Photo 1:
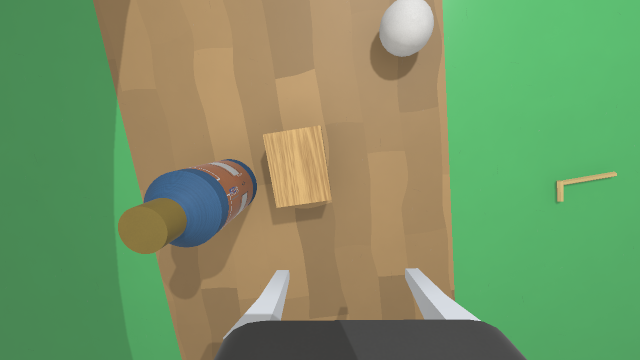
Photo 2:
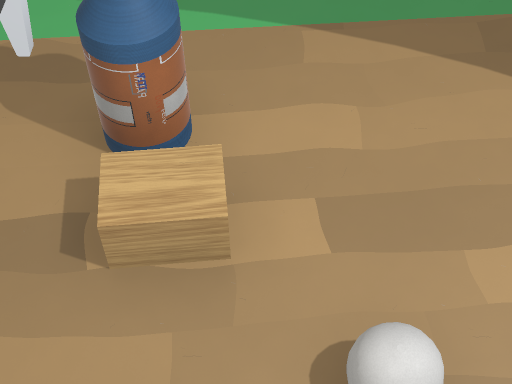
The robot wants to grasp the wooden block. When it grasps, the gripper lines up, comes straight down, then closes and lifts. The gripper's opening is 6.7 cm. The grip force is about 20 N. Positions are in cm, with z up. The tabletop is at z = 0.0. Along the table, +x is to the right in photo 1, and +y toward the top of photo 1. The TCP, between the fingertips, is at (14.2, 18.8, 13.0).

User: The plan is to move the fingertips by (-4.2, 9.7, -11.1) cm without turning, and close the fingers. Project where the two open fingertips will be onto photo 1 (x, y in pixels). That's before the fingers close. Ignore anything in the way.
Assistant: (259, 117) and (330, 115)

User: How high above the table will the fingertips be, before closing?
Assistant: 1.8 cm

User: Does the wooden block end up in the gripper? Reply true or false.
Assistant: false
